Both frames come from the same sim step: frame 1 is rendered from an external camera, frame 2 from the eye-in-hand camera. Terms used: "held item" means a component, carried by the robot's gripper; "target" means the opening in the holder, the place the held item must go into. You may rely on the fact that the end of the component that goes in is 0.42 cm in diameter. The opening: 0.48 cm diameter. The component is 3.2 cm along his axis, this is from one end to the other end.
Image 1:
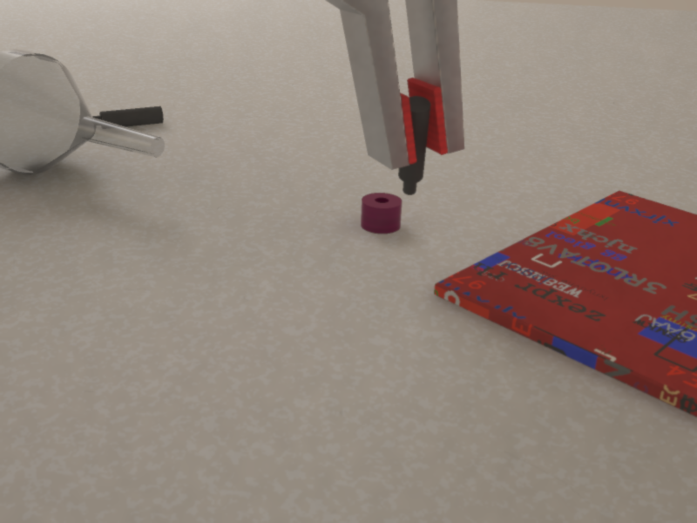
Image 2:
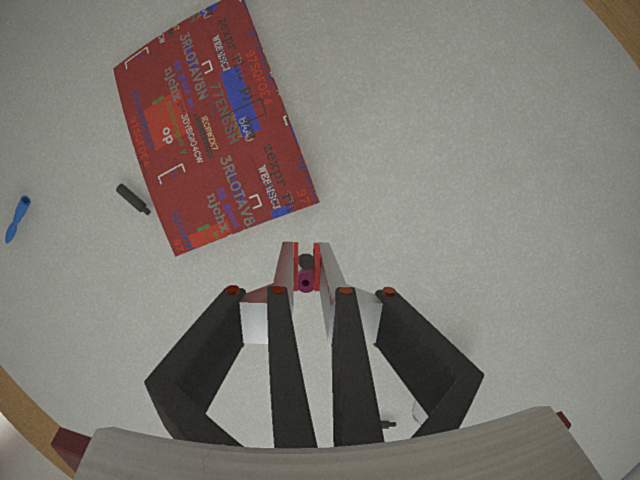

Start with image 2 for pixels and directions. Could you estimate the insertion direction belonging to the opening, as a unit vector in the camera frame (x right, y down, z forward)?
[0.06, -0.28, 0.96]
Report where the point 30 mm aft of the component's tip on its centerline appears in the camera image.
(306, 261)
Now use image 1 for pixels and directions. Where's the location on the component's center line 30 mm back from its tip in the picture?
(416, 110)
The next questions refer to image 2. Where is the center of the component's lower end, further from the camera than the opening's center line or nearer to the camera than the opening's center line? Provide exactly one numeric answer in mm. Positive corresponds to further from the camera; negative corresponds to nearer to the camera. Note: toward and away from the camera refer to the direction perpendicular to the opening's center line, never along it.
-18
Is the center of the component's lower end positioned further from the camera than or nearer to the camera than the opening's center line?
Nearer
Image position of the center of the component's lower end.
(303, 260)
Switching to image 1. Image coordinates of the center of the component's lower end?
(409, 190)
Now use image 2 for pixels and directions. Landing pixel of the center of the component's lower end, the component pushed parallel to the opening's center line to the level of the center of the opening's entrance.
(306, 254)
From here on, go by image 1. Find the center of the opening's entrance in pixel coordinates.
(381, 200)
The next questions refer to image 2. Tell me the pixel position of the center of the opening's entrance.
(305, 283)
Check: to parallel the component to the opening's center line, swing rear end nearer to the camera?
No
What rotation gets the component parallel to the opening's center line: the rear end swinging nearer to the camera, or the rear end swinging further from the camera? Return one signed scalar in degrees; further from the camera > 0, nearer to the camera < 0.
20
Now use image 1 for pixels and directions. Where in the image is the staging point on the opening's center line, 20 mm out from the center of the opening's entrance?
(385, 141)
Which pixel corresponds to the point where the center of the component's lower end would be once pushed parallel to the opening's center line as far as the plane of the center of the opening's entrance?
(407, 221)
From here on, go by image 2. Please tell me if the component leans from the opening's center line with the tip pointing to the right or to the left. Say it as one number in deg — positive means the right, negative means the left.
-3
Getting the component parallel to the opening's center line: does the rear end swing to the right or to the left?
Left
